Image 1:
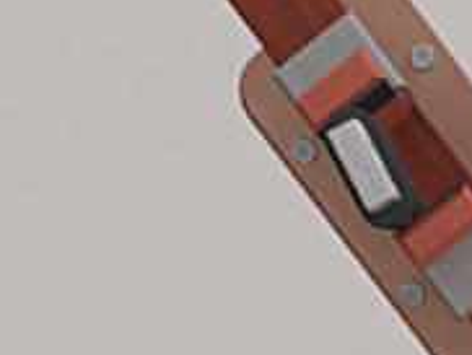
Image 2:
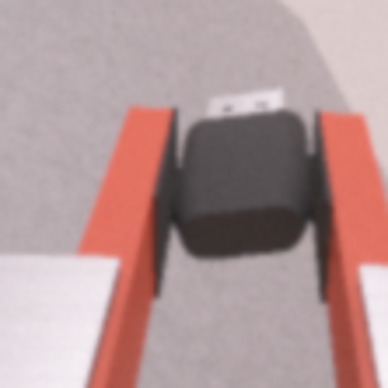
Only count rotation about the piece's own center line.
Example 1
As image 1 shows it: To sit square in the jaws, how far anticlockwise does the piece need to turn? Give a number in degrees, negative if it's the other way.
9.5
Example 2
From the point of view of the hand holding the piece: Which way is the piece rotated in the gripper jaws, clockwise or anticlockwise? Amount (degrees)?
Anticlockwise, 9.5°
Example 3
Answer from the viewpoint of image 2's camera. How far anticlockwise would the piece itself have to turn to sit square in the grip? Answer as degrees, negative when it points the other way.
-9.5
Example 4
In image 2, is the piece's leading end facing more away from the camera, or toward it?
Away
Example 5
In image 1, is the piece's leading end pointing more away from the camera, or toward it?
Toward
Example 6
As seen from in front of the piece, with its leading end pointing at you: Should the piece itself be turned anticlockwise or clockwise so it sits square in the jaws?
Anticlockwise
